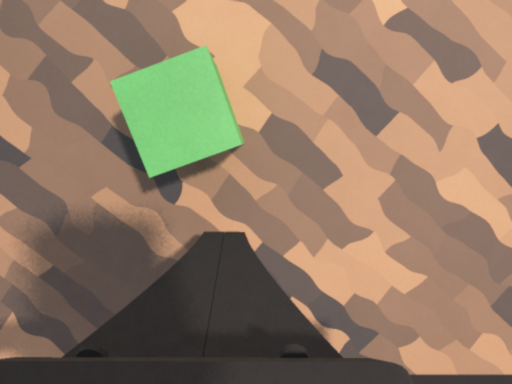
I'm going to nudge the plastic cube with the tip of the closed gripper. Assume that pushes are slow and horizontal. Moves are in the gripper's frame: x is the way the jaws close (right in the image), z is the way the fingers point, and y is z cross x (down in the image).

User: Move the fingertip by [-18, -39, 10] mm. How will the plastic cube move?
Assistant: It slides, and turns clockwise by about 25° (seen from above).

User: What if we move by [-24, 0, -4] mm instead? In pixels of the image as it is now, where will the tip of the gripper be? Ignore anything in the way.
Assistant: [153, 249]
